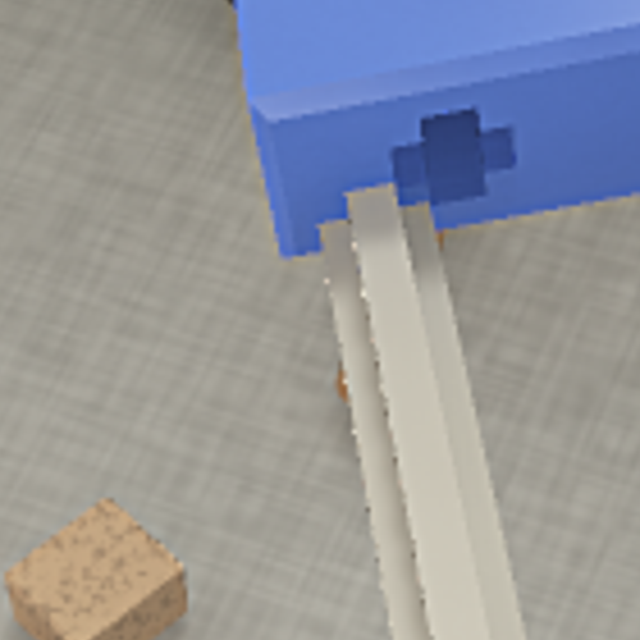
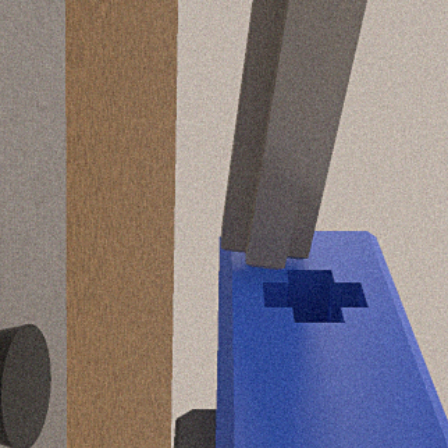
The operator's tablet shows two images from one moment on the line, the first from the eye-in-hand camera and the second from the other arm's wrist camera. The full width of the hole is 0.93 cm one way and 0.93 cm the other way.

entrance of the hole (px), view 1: (453, 157)
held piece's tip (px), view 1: (374, 226)
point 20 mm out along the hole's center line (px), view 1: (488, 364)
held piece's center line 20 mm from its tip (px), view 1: (411, 407)
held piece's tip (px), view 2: (263, 248)
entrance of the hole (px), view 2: (314, 294)
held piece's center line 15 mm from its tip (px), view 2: (290, 96)
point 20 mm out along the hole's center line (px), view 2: (333, 66)
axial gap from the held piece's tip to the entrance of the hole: 1.2 mm
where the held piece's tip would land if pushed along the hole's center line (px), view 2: (262, 260)
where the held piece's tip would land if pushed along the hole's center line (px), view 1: (373, 214)
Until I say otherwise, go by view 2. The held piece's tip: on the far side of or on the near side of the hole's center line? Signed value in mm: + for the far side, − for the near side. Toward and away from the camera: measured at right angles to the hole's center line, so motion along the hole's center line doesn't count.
6.2
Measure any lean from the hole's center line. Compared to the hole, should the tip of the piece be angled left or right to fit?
Right.
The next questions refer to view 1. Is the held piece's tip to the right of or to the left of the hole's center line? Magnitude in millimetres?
6.7 mm left
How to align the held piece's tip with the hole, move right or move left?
right
